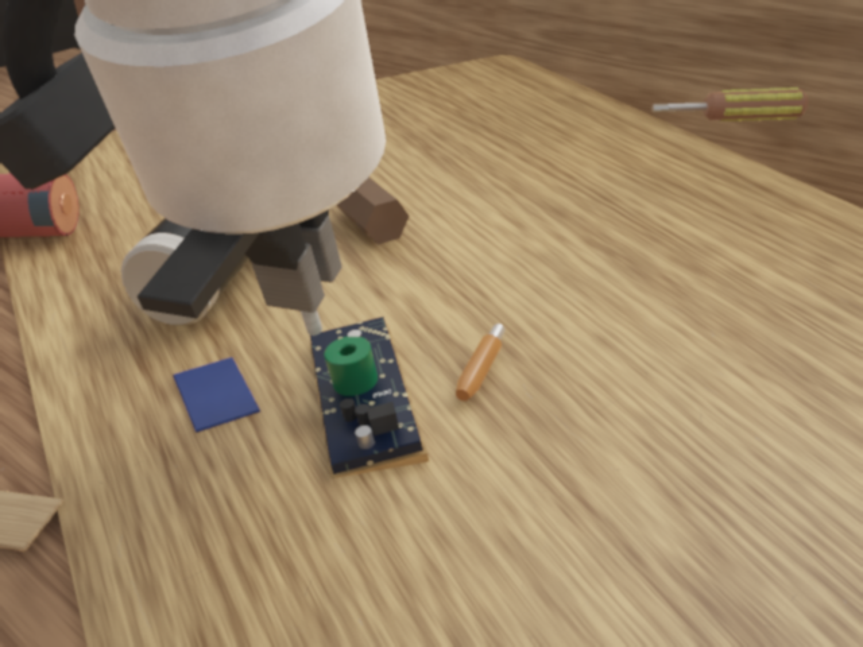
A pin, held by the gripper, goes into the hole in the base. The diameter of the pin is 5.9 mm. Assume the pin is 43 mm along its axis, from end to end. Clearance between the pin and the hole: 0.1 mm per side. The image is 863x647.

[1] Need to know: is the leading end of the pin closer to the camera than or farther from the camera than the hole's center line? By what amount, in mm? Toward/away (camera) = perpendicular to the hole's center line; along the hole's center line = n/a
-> Farther, 9.4 mm

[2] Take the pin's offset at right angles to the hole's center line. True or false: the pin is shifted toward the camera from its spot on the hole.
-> False

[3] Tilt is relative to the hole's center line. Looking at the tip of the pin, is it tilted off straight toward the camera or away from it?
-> Away

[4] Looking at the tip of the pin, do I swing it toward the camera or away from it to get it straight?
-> Toward

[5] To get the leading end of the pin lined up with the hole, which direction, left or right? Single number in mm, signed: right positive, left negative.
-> 9.6

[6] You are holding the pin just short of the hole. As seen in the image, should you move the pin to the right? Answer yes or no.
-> Yes

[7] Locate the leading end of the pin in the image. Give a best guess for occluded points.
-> (314, 329)

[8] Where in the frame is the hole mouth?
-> (347, 349)

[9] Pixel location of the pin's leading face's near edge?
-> (315, 334)

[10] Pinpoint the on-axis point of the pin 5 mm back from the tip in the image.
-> (311, 320)

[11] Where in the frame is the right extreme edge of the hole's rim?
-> (355, 347)

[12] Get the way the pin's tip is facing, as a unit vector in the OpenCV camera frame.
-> [0.12, 0.70, 0.70]

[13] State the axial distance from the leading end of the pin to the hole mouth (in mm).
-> 6.2 mm

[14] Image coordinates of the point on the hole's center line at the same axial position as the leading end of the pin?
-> (343, 336)

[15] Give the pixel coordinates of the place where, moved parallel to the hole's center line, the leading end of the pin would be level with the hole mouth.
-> (318, 342)
